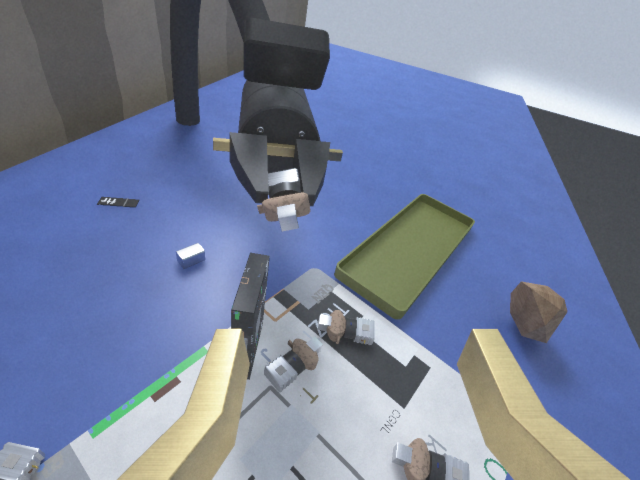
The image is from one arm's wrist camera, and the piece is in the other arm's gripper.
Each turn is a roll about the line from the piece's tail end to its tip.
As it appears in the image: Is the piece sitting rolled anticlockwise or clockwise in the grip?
anticlockwise
